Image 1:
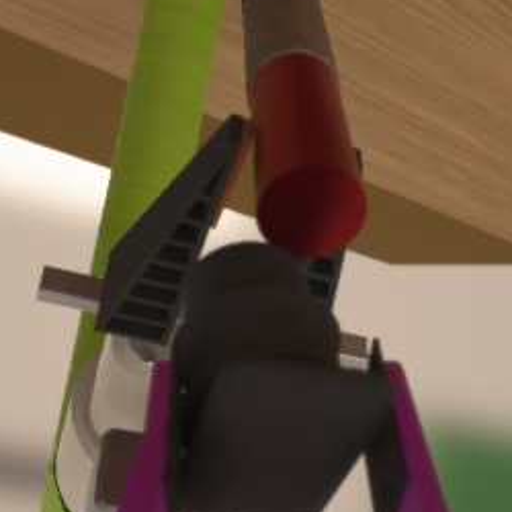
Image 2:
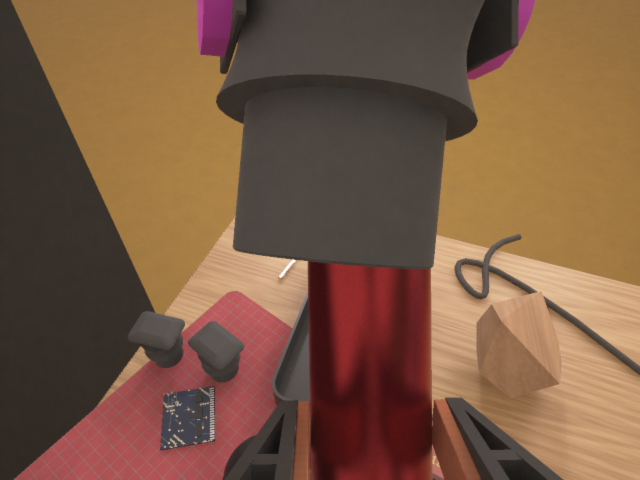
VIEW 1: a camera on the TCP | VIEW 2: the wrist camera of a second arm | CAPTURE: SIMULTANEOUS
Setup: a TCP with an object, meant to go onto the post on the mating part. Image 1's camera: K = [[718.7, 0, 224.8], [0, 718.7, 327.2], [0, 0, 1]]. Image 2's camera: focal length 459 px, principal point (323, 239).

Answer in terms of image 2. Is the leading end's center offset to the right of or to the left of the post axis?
left
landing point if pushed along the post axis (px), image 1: (244, 284)
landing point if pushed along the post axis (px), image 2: (332, 269)
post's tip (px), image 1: (311, 213)
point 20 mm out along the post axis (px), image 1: (321, 280)
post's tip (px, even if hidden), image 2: (368, 257)
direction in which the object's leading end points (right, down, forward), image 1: [-0.11, -0.69, 0.71]
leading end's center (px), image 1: (244, 289)
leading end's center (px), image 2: (332, 258)
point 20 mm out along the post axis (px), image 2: (367, 143)

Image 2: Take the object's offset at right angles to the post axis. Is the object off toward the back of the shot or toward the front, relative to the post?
Toward the front

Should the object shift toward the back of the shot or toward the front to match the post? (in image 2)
Toward the back
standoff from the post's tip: 1.5 mm

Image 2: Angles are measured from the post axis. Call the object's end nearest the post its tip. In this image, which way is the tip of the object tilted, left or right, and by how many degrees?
Left, 6 degrees

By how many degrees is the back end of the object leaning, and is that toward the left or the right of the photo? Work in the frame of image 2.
6°, toward the right.
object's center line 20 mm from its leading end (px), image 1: (257, 358)

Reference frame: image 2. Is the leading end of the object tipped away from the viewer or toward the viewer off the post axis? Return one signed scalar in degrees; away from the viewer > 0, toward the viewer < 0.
-2

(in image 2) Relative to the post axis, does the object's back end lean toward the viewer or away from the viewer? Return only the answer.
away
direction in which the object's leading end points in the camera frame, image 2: [-0.09, 1.00, 0.01]
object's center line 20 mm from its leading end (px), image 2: (346, 106)
